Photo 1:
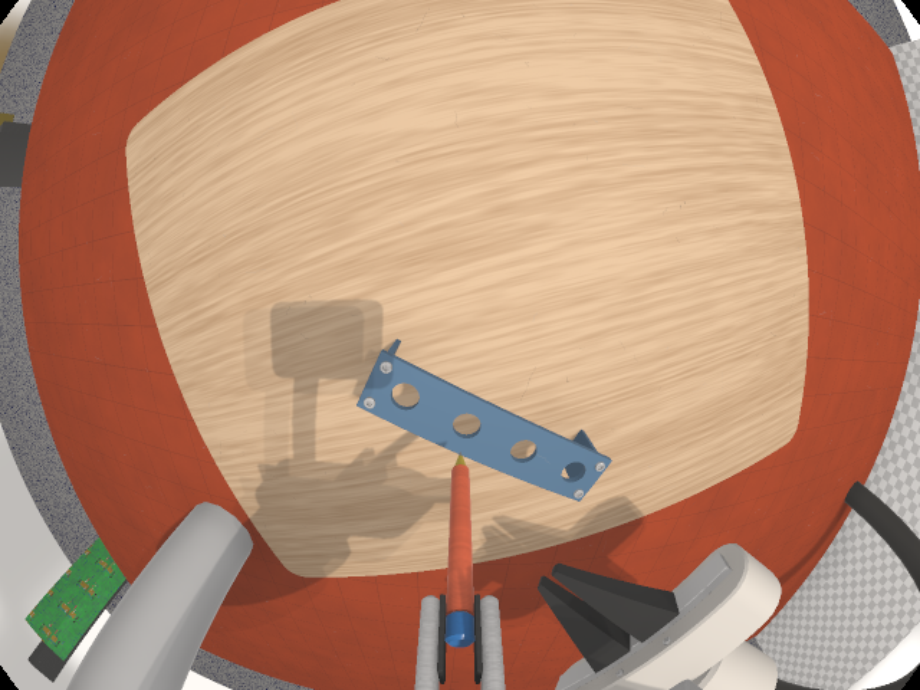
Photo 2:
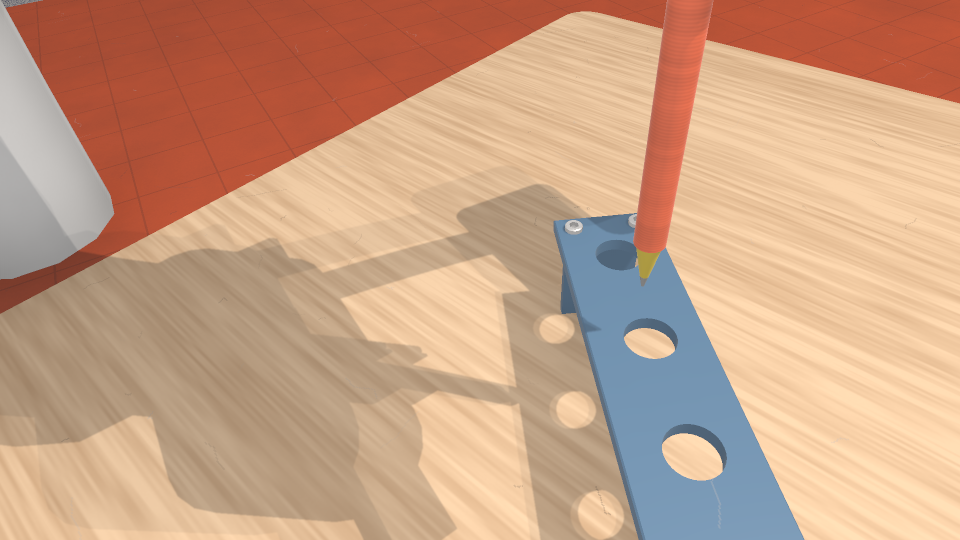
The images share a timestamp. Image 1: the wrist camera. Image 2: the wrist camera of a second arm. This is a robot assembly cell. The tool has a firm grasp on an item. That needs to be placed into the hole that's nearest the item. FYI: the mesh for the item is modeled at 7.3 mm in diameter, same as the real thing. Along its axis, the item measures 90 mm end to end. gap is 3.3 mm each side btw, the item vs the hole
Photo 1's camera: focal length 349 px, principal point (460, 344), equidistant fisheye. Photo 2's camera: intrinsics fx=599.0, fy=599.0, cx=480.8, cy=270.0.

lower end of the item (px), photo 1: (460, 452)
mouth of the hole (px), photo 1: (466, 426)
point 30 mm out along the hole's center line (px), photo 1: (468, 460)
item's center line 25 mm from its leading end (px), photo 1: (460, 488)
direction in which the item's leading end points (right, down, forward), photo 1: [0.00, -0.28, 0.96]
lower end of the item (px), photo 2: (642, 285)
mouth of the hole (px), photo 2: (650, 337)
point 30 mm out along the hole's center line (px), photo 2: (669, 252)
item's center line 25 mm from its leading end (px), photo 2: (656, 203)
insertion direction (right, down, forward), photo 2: [0.05, 0.73, 0.69]
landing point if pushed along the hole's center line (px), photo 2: (632, 336)
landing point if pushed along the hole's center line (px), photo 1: (460, 432)
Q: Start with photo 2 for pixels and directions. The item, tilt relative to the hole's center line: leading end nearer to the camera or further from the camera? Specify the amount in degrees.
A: 1° further
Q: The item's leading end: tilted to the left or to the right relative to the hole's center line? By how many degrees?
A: 1° right
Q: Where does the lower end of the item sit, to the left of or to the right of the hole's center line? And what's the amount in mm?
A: 4.5 mm left
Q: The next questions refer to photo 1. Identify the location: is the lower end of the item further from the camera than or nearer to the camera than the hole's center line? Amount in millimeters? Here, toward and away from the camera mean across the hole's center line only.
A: 3.3 mm further
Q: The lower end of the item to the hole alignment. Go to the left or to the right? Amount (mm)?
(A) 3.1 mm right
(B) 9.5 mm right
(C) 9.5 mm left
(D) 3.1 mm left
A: A
